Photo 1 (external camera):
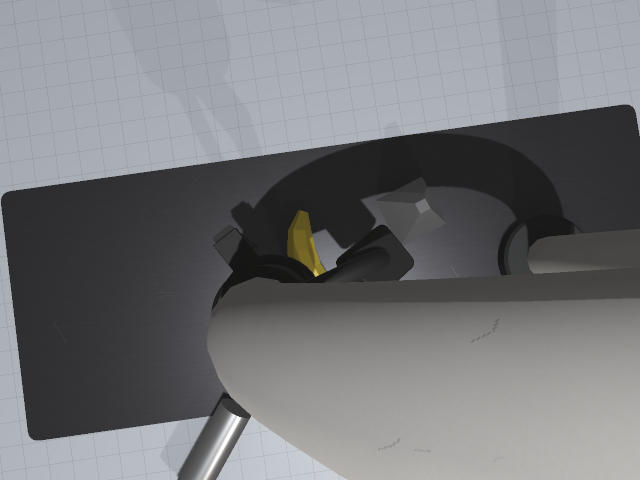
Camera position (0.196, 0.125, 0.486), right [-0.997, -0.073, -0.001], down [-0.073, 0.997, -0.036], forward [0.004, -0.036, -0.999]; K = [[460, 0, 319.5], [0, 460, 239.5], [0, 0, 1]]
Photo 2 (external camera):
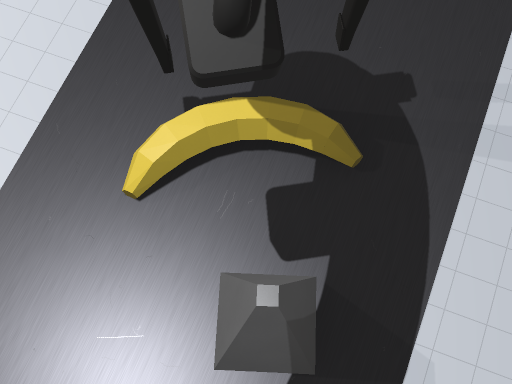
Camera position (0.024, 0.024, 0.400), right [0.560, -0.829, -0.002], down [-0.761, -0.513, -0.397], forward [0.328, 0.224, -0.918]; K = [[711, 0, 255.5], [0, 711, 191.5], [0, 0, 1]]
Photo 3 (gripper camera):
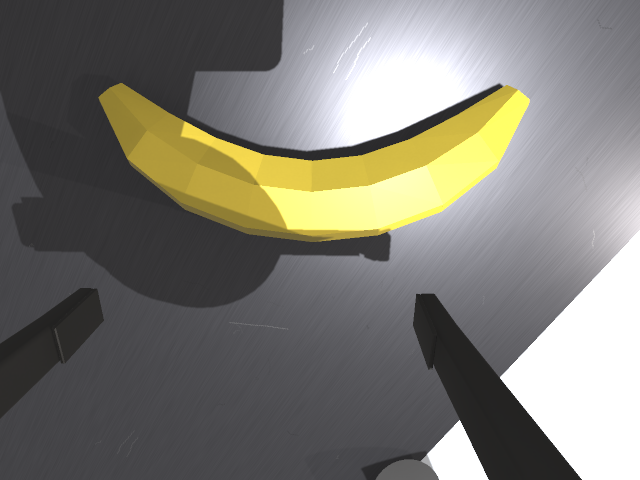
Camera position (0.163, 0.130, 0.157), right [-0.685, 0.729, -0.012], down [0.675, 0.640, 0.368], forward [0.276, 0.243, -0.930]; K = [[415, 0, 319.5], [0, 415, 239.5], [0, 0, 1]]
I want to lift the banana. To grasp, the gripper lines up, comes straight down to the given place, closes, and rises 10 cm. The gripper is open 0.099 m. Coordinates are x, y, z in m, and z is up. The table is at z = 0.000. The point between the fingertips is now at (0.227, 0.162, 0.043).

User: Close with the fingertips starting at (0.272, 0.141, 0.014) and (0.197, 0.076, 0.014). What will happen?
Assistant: It slips out of the fingers as they lift.
